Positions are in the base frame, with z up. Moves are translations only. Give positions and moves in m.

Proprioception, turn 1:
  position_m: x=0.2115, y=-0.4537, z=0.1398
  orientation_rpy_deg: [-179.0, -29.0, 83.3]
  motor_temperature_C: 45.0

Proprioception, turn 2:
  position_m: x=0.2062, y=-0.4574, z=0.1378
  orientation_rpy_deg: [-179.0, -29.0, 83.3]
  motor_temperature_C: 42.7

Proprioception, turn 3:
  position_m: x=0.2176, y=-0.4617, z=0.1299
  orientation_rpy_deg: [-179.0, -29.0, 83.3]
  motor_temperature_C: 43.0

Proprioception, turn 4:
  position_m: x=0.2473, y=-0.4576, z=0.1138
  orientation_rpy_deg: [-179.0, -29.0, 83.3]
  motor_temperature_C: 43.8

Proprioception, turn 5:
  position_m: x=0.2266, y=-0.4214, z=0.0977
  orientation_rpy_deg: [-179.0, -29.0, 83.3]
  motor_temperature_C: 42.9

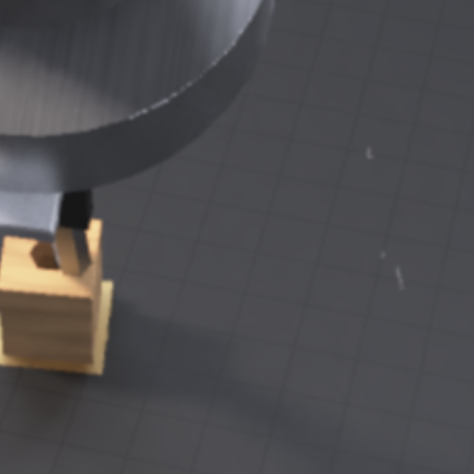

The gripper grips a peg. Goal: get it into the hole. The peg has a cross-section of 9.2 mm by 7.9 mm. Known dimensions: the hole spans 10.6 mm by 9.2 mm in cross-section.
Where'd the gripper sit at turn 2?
x=0.2062, y=-0.4574, z=0.1378
